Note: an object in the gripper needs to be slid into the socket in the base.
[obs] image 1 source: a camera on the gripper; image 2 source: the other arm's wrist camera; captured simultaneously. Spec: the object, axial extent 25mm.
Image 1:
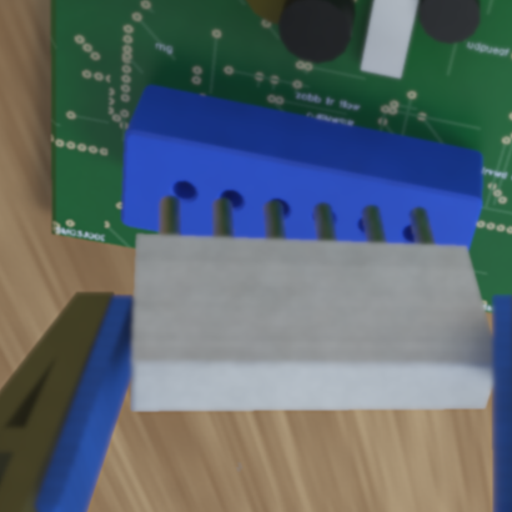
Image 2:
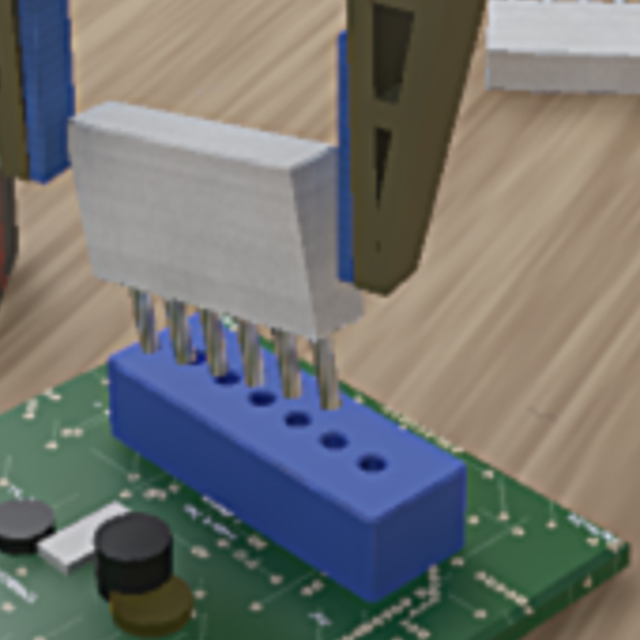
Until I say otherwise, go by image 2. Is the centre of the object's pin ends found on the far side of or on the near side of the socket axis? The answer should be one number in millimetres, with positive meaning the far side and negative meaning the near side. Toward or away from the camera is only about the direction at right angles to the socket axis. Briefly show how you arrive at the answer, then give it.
Image 2: leading end at [237, 376], socket at [279, 408]
Image 1: leading end at [297, 208], socket at [300, 213]
Let g be the gap along the axis, d the offset away from image 2's camera, and s the offset to the right in image 2
s ≈ -4.0 mm
In image 2 it looks 3.0 mm out along the axis: 0.83 g + 0.56 d + 0.01 s = 3.0
In image 1 it looks -0.3 mm across the axis (right is positive): 0.76 d - 0.66 s = -0.3
Solving: g = 6.3 mm, d = -3.9 mm
Final answer: -3.9

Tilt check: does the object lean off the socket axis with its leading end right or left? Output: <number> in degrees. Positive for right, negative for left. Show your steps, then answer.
Leading end at [237, 376]
20 mm back along its center line: [203, 182]
If it were straight, that would be at [233, 192]
The difference has a component of 30.3 px left
At about 10.88 px/mm, that's 30.3 / 10.88 = 2.8 mm
Its tail end leans asin(2.8 / 20) = 8° that way, so its leading end points right
Final answer: 8

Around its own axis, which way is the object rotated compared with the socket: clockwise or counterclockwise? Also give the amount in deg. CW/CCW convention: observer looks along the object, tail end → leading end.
counterclockwise, 1°

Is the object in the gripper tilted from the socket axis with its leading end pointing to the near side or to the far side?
near side

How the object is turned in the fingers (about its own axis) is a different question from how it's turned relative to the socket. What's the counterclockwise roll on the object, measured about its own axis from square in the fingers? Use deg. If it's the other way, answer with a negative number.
-12

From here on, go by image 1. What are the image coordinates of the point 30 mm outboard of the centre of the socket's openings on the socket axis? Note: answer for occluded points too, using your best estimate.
[258, 416]

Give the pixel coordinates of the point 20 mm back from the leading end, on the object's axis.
[315, 347]

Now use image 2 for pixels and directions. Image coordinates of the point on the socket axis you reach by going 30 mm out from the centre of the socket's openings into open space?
[275, 136]

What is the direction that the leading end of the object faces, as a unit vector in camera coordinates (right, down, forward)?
[0.16, 0.93, 0.32]

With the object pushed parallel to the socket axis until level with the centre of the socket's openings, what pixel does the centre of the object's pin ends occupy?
[239, 431]

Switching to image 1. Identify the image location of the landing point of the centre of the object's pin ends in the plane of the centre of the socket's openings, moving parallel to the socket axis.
[305, 173]
